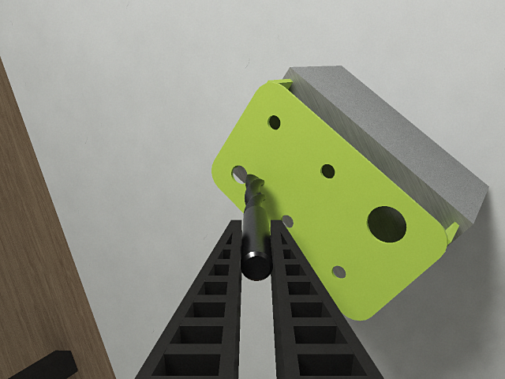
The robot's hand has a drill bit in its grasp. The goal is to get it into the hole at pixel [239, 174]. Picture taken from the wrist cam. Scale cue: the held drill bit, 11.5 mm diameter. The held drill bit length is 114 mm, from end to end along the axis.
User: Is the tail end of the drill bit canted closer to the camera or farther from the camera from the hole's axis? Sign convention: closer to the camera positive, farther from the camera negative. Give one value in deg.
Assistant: 30
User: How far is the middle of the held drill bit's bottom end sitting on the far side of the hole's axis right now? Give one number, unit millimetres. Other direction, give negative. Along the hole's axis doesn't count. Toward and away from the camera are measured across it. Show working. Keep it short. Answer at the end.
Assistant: Leading end at [255, 180], hole at [239, 174]
Gap along the axis ≈ 5.9 mm
Pushed straight in, it lands at [260, 178]
Its miss has a component of 18.2 px closer to the camera
Scale that way ≈ 1.32 px/mm
Offset = 18.2 / 1.32 = 13.8 mm
So: -13.8
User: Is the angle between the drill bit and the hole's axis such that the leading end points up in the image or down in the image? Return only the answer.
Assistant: Up
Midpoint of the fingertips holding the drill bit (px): [256, 239]
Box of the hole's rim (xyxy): [231, 165, 247, 184]
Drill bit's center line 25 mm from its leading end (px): [255, 192]
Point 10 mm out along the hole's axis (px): [230, 178]
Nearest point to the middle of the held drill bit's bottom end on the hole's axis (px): [233, 176]
